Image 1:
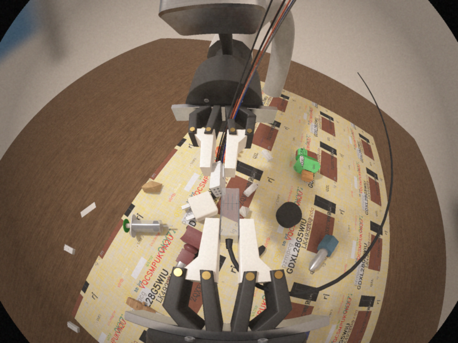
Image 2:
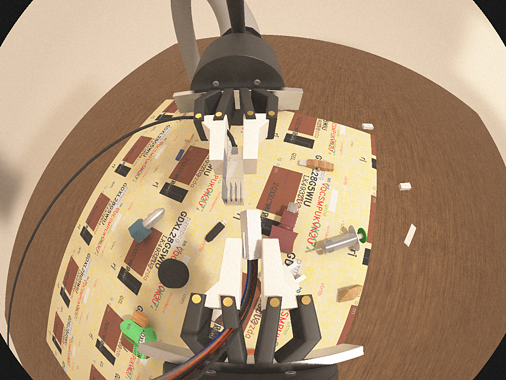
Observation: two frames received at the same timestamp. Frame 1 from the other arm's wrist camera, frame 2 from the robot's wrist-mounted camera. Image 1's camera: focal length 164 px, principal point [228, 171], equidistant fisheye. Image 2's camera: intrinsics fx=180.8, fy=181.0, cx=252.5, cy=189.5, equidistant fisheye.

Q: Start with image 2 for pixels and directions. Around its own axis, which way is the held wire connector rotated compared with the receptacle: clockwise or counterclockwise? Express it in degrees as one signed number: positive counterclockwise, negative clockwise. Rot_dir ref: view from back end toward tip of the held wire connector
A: -22
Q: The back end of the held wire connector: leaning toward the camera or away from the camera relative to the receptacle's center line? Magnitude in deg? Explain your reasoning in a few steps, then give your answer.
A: If it were straight, the held wire connector would be seen about 76° from end-on
It's seen about 83° from end-on
Its back end leans 83 - 76 = 7° away from the camera, so its tip points toward the camera
=> Away, 7 degrees
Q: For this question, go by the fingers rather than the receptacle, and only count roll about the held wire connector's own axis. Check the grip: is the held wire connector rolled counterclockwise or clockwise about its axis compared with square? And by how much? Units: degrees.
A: Clockwise, 23 degrees
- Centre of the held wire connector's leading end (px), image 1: [217, 191]
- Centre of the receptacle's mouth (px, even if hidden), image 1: [230, 194]
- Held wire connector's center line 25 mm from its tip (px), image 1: [218, 170]
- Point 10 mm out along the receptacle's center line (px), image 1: [230, 183]
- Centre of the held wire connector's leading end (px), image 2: [249, 210]
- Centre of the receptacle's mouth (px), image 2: [233, 202]
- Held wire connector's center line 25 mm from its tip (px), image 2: [251, 251]
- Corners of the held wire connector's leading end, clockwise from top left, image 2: [239, 212], [246, 209], [259, 209], [252, 211]
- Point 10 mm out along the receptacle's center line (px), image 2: [233, 218]
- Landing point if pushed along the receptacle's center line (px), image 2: [249, 203]
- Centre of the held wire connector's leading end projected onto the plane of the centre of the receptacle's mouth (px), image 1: [217, 196]
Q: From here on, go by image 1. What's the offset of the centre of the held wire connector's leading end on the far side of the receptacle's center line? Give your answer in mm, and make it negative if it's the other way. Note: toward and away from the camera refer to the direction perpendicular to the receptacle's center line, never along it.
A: 4.0
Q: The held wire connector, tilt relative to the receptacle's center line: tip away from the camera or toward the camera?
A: Toward
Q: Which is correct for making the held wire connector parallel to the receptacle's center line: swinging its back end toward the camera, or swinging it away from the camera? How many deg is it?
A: Toward, 7 degrees
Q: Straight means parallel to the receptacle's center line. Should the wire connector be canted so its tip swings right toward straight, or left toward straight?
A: Left
